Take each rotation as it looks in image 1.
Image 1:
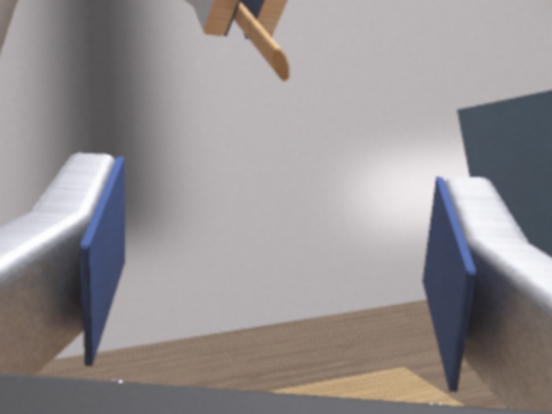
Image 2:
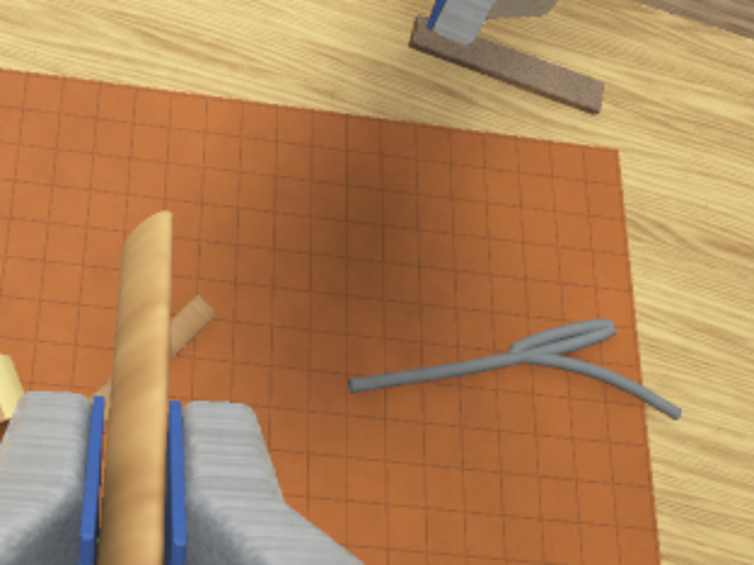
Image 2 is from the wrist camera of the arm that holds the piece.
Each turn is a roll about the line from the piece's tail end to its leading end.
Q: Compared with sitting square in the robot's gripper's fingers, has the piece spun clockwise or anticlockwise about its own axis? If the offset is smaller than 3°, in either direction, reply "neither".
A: Anticlockwise
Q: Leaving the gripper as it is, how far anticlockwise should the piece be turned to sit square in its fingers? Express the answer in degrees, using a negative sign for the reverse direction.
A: -30
